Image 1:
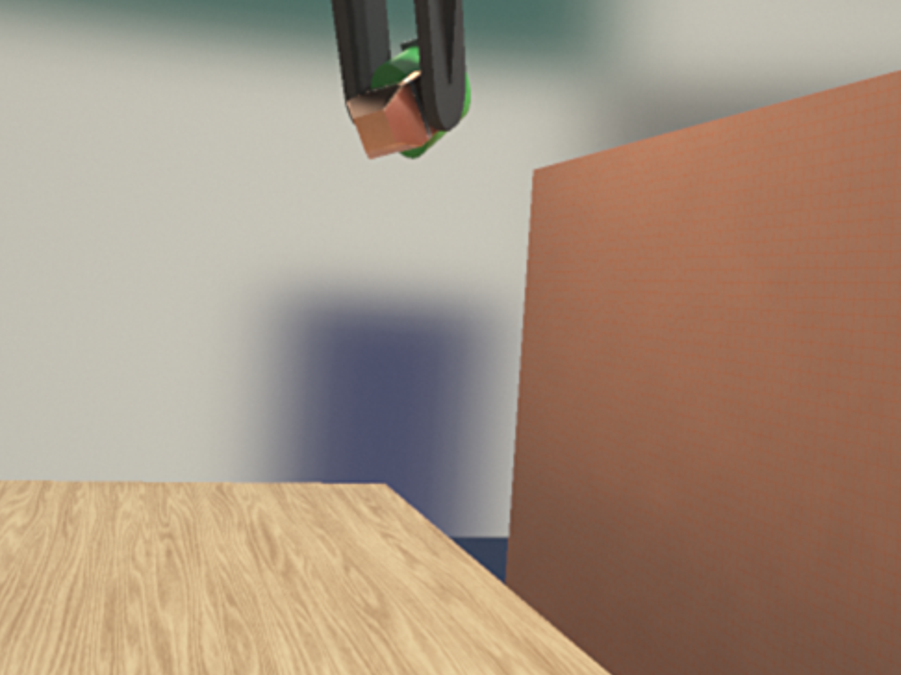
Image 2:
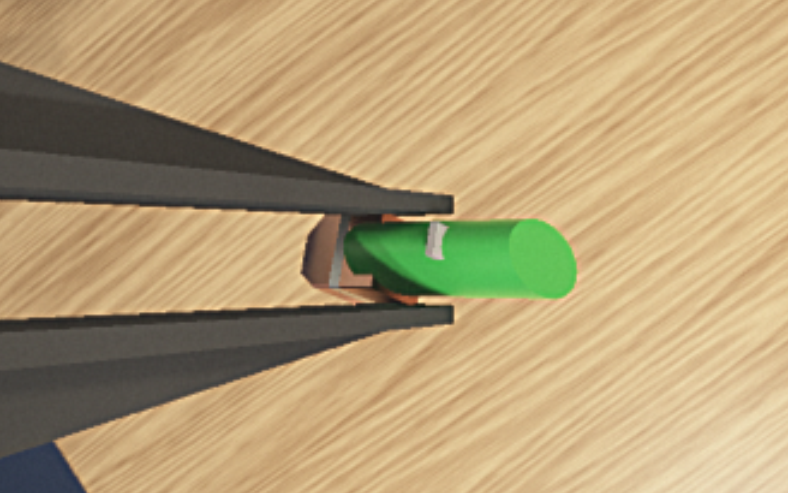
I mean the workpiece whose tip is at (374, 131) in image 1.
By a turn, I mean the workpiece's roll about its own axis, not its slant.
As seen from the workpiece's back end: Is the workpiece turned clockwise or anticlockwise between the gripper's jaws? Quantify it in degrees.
15° clockwise
